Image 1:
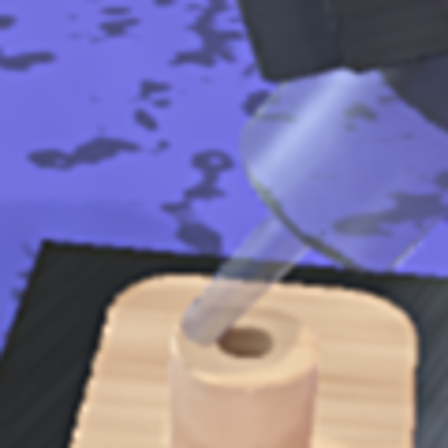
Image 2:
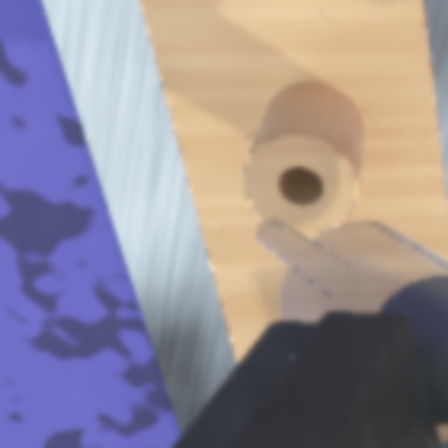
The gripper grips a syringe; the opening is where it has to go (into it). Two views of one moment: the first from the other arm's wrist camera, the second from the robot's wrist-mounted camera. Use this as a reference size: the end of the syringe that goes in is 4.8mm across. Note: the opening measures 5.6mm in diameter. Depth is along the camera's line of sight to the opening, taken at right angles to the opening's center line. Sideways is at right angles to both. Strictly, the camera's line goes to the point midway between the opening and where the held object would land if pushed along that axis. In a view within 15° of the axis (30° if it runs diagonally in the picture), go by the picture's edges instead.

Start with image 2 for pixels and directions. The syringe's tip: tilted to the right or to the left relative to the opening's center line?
Left
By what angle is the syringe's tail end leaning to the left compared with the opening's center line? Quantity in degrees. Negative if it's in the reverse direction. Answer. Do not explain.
-32
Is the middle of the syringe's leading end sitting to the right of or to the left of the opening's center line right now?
Left
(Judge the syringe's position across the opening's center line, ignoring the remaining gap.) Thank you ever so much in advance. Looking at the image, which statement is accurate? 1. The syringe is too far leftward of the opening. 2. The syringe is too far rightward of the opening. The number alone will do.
1
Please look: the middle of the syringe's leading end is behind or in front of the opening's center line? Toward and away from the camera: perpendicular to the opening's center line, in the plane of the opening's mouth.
Behind
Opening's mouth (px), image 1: [245, 342]
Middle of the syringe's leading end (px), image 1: [197, 330]
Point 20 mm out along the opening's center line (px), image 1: [257, 155]
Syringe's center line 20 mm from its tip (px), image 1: [328, 188]
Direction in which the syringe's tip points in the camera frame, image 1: [-0.60, 0.63, 0.50]
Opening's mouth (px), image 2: [301, 186]
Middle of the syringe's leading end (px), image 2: [270, 231]
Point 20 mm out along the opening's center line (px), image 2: [285, 248]
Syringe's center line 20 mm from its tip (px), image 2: [355, 290]
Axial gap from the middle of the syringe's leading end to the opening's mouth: 3.9 mm
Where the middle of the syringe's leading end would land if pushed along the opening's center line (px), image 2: [273, 220]
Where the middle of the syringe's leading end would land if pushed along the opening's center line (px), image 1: [196, 365]
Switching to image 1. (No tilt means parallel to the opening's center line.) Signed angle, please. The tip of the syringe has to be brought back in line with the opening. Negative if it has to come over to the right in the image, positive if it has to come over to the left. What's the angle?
-32°
